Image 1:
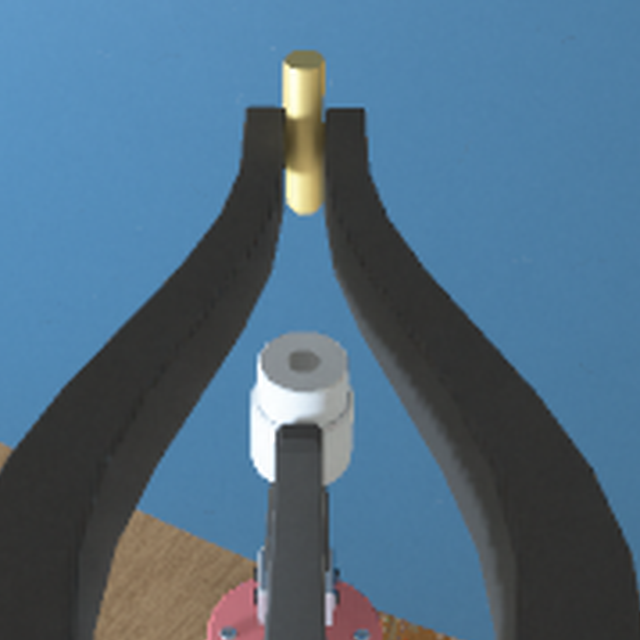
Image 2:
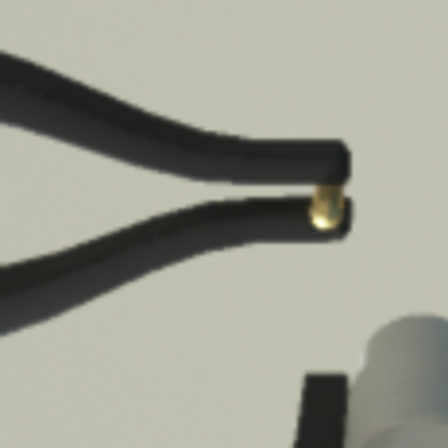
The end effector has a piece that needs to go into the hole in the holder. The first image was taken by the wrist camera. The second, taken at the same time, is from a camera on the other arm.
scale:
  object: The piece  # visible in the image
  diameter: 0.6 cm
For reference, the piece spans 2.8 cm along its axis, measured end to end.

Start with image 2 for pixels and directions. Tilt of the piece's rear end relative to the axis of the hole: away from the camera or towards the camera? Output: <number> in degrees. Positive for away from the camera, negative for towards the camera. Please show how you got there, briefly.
Tip at x=326, y=218
10 mm back along its center line: x=328, y=197
If it were straight, that would be at x=329, y=196
The difference has a component of 0.8 px away from the camera
At about 4.64 px/mm, that's 0.8 / 4.64 = 0.2 mm
Its rear end leans asin(0.2 / 10) = 1° that way, so its tip points towards the camera
Final answer: +1
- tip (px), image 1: x=305, y=210
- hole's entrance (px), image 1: x=303, y=361
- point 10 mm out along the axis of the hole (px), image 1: x=304, y=325
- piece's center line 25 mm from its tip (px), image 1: x=304, y=78
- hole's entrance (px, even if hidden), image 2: x=421, y=365
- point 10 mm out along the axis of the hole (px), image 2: x=421, y=331
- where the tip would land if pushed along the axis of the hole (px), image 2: x=304, y=367
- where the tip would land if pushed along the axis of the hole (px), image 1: x=301, y=426

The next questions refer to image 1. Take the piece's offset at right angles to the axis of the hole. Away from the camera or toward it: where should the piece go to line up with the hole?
Away from it

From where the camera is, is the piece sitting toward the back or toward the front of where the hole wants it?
front
